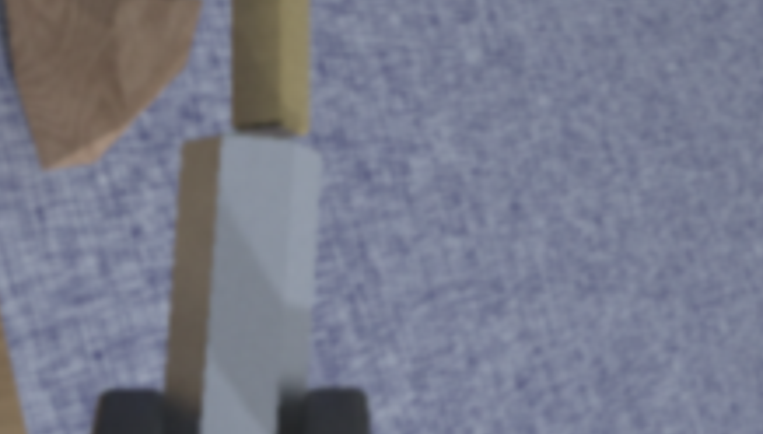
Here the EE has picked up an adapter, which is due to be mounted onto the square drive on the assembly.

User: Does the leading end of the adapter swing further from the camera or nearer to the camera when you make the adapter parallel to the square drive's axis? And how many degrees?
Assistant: 1.6° further
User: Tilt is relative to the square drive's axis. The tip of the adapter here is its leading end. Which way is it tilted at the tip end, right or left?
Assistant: right
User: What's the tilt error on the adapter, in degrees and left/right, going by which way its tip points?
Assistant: 3.8° right
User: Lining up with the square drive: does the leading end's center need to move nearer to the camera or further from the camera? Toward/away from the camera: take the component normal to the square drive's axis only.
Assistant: further
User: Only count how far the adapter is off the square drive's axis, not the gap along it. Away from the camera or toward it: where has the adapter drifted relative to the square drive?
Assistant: Toward it
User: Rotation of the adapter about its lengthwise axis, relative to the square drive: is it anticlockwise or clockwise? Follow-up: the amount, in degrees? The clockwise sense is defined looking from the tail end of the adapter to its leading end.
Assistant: 34.6° clockwise
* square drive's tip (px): (270, 133)
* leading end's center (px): (252, 145)
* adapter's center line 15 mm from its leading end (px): (242, 291)
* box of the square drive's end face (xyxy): [235, 126, 305, 140]
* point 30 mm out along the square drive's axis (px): (270, 422)
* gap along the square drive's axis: 2.0 mm
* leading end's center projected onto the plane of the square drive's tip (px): (252, 126)
